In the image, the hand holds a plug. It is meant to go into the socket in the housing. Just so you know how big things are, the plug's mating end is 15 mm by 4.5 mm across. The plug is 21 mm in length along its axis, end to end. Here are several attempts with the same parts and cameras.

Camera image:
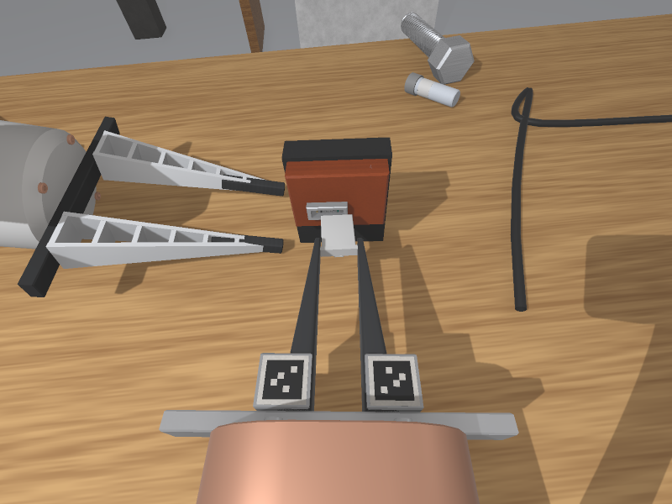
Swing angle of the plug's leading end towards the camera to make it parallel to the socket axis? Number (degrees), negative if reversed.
0
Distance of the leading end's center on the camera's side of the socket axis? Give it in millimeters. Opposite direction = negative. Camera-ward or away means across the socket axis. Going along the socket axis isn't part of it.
-1.8
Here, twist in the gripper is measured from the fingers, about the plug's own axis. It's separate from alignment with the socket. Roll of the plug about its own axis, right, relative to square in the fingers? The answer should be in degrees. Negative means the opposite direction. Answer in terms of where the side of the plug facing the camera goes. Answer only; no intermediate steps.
0
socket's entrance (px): [327, 214]

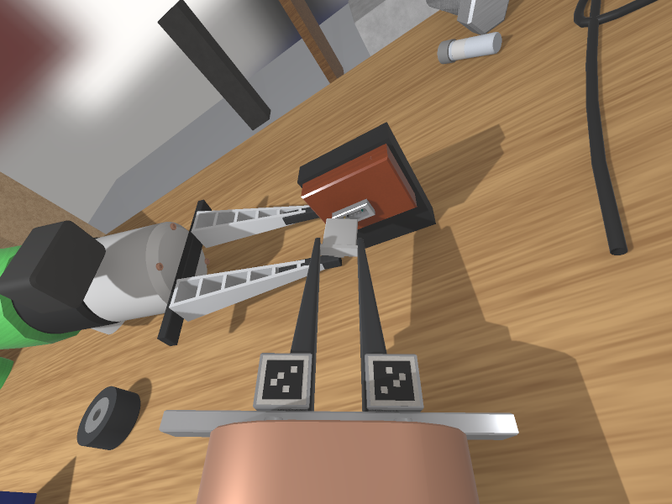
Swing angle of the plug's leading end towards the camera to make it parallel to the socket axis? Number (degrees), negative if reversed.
7
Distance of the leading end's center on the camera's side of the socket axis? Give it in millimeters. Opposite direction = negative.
-0.5
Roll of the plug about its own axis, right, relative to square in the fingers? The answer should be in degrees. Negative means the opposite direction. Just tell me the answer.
-2
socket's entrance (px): [353, 216]
